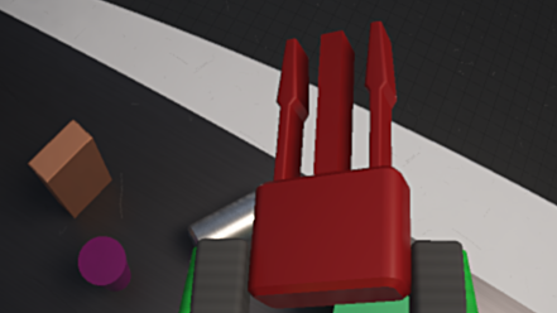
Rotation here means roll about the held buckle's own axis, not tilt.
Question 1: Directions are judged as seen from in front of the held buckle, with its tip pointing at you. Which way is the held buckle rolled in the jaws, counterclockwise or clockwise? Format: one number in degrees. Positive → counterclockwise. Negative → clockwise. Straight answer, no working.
-20

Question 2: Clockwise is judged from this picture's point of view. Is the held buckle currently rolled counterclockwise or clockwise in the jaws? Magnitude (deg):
Counterclockwise, 20°

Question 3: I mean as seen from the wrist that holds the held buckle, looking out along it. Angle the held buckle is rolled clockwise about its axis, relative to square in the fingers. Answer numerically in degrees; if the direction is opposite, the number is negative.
-20
